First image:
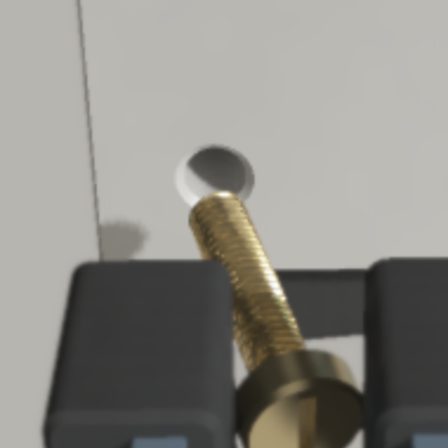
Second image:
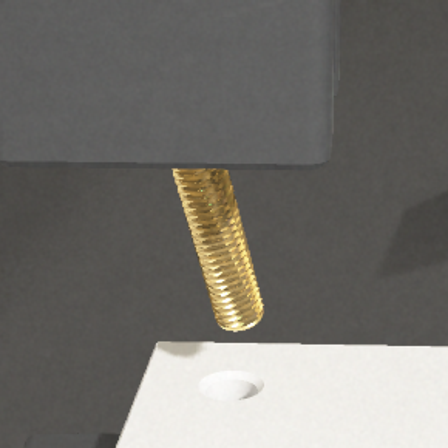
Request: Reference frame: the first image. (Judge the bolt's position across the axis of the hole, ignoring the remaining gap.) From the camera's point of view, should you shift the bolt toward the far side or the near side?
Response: The far side
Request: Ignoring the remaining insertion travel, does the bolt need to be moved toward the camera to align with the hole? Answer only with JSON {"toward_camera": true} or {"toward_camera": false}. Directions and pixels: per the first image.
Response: {"toward_camera": false}
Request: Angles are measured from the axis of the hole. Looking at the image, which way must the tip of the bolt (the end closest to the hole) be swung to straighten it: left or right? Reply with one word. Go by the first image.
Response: right
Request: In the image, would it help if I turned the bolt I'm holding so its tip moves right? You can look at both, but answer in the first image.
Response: Yes
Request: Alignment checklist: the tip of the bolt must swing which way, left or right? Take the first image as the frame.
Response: right
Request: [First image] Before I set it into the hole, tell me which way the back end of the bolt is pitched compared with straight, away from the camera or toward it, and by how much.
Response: Away from the camera by 7°
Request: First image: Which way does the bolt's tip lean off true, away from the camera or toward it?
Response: Toward
